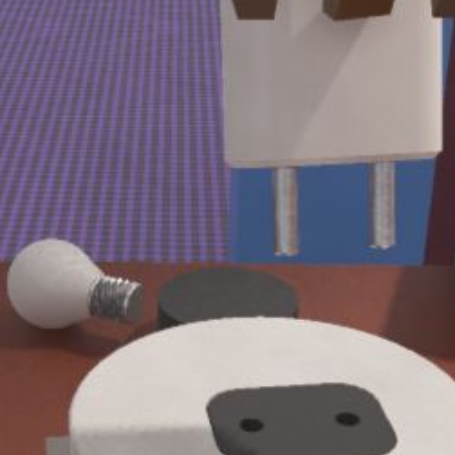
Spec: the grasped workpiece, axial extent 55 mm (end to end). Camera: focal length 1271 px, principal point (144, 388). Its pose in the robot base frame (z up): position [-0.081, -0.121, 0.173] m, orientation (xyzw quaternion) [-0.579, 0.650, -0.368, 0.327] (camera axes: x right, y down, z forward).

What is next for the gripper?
Swing the grasped workpiece's top 5.4° to the right and 19.0° nearer to the camera, pivoting on its bottom. Turn it 11.8° clockwise, as seen from its top. Shift the grasped workpiece 3.9 mm to the left and 0.9 mm nearer to the camera. Then guide it straight in.

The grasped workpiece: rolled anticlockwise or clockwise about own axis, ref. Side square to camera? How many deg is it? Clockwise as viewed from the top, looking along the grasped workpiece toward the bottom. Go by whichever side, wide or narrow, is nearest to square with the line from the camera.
26.3° anticlockwise

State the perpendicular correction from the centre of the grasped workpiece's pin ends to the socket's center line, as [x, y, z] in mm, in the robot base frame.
[0.2, 4.0, 0.0]

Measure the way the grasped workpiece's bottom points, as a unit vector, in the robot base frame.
[-0.34, -0.01, -0.94]

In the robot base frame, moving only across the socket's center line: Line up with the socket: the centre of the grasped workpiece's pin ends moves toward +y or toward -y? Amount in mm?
4.0 mm +y

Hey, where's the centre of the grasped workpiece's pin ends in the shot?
(334, 250)

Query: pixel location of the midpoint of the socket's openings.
(299, 422)

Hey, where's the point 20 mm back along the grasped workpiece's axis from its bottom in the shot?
(333, 137)

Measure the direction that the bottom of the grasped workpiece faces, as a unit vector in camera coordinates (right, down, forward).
[0.04, 0.98, 0.20]

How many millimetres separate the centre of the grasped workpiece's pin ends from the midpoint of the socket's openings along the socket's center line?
36.3 mm

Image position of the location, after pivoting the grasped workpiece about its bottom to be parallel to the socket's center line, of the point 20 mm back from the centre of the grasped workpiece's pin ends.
(344, 144)

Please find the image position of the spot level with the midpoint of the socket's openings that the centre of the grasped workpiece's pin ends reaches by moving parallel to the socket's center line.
(320, 421)
